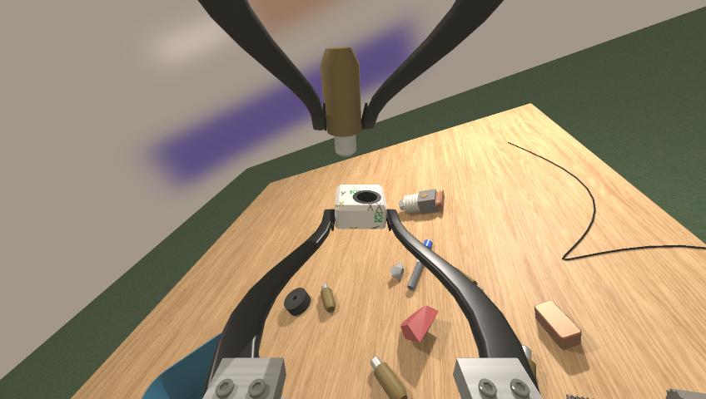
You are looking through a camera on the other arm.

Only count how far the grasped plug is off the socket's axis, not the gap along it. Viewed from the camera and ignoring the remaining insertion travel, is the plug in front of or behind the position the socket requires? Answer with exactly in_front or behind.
behind
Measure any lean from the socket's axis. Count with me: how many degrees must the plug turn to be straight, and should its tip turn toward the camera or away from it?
5 degrees, toward the camera.
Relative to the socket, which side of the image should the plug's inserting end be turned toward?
Left
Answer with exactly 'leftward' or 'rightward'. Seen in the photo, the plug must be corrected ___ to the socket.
rightward
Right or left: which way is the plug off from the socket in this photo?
It's off to the left.
